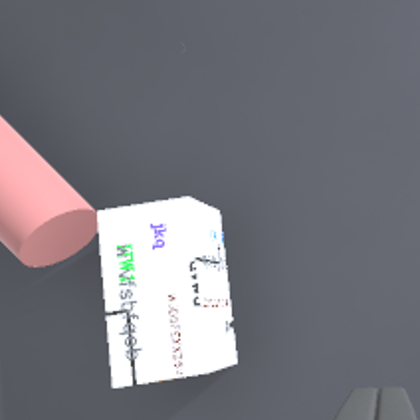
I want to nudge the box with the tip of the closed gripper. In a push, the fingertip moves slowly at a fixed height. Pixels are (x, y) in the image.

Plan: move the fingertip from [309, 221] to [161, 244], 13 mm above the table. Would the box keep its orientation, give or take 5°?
No.
